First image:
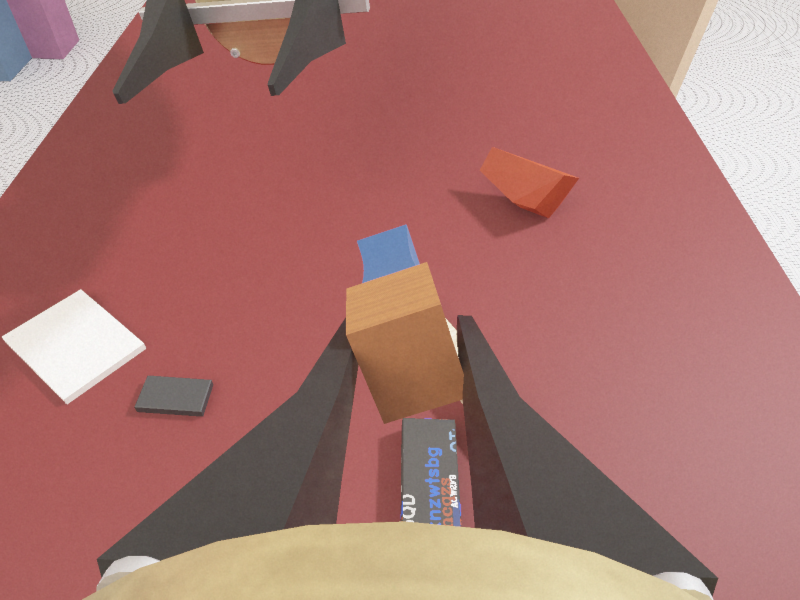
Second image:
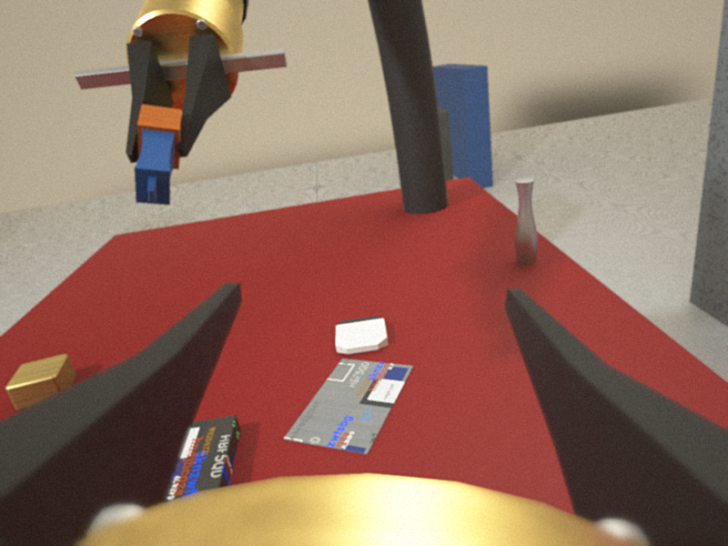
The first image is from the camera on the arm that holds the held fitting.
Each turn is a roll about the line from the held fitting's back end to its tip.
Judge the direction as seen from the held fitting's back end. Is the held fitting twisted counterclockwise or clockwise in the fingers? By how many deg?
Counterclockwise, 19°
